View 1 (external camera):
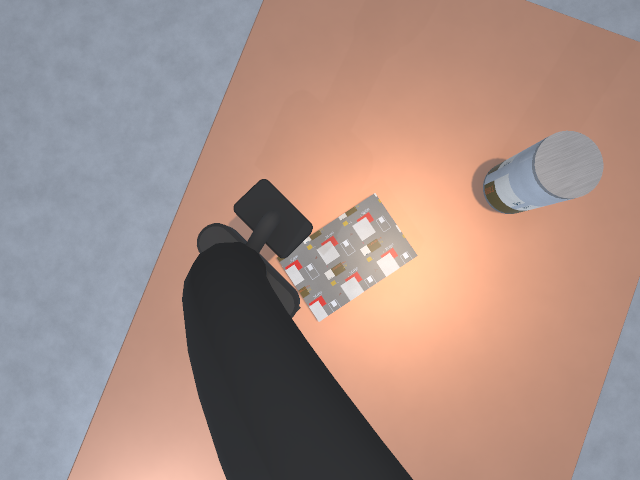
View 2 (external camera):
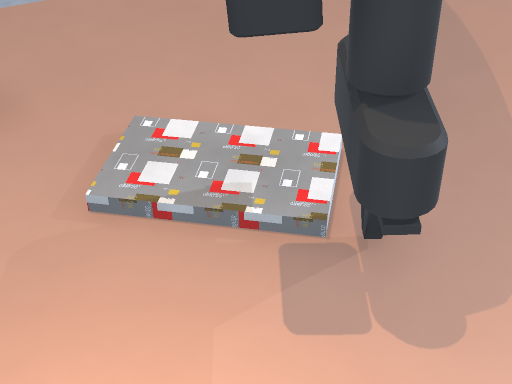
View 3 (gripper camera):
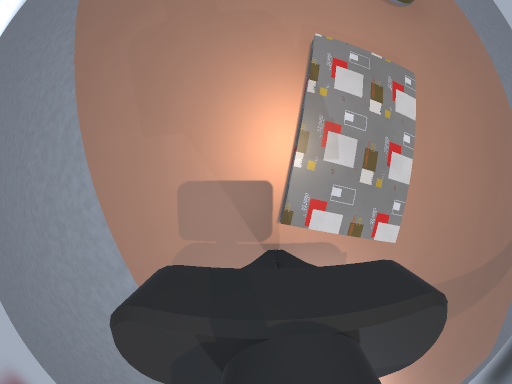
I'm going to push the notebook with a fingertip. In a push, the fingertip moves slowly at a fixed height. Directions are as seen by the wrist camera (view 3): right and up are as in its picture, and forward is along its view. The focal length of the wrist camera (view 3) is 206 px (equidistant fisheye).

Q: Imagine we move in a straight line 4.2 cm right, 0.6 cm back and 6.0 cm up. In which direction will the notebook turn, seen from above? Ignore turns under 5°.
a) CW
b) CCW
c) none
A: c

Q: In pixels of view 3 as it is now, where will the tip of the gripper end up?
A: [335, 172]

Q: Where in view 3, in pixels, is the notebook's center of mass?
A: [361, 134]
